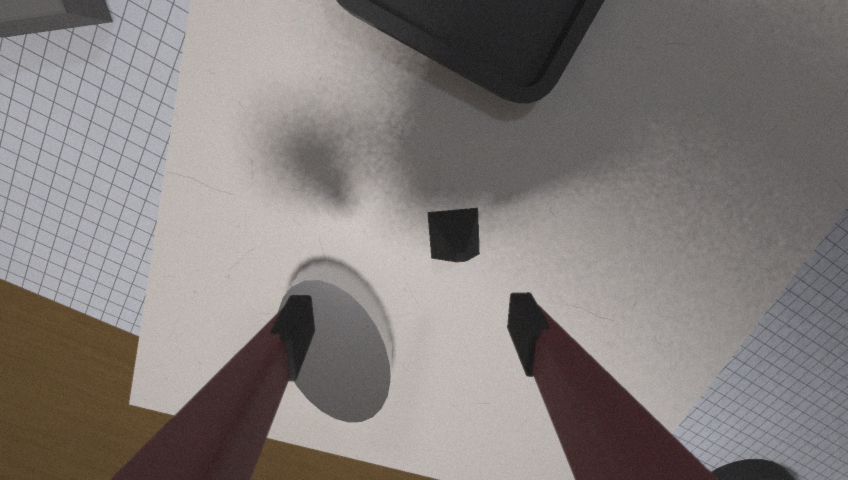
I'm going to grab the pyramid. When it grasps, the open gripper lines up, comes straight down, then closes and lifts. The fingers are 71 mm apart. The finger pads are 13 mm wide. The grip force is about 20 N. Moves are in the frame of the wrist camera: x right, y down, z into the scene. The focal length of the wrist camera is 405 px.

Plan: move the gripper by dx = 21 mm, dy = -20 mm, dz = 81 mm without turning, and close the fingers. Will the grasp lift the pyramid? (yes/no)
yes

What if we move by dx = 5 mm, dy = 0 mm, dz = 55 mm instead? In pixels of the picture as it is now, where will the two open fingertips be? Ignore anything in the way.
(353, 293) and (494, 291)

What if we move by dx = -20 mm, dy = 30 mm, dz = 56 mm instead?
(304, 353) and (446, 350)
